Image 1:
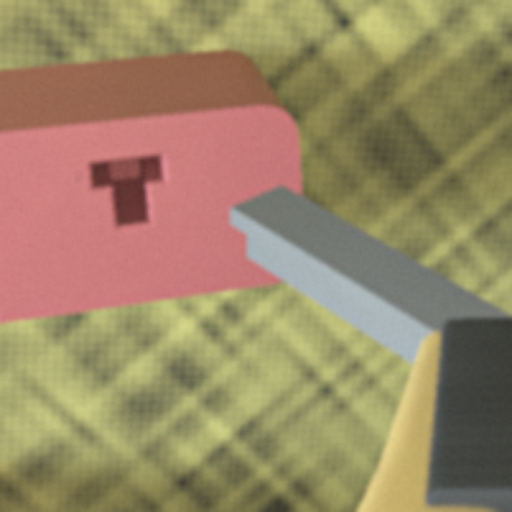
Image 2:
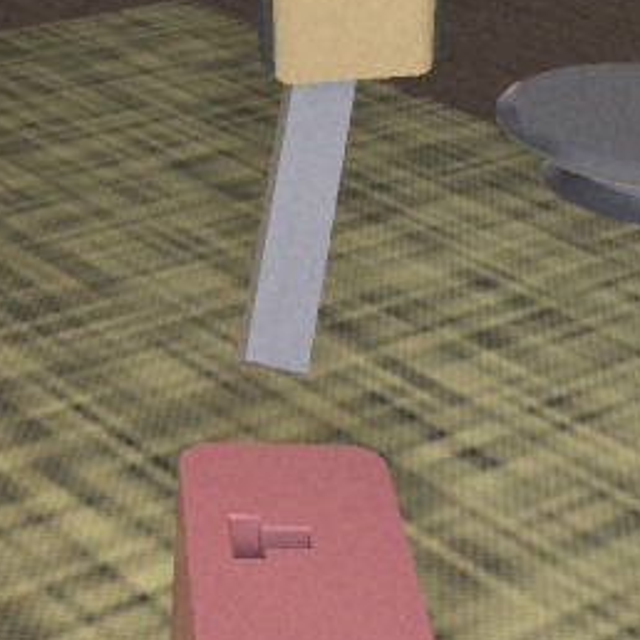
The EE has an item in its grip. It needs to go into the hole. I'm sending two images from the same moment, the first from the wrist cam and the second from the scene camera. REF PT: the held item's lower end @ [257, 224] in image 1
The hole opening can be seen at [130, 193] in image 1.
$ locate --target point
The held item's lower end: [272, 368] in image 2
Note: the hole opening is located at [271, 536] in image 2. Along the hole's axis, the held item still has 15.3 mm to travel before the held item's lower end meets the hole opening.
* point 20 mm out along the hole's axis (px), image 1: [141, 252]
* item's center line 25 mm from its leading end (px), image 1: [402, 313]
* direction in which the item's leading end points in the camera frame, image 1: [-0.71, -0.36, 0.60]
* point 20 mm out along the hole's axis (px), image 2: [282, 388]
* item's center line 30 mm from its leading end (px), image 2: [312, 137]
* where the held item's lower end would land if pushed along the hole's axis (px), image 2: [265, 476]
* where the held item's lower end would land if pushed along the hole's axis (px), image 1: [238, 182]
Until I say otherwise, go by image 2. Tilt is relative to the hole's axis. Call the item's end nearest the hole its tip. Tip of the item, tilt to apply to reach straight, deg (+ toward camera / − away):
-32°
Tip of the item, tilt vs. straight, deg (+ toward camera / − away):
32°
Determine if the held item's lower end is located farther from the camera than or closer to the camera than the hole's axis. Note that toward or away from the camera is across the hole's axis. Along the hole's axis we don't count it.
farther
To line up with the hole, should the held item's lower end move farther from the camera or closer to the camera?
closer
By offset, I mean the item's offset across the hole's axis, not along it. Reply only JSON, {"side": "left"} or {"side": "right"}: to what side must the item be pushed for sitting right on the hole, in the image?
{"side": "right"}
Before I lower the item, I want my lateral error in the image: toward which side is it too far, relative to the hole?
The left.
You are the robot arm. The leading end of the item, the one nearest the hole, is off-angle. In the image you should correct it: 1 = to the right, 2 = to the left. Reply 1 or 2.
1
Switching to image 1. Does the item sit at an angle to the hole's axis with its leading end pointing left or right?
left
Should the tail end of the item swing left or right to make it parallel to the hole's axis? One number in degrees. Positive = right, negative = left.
-28
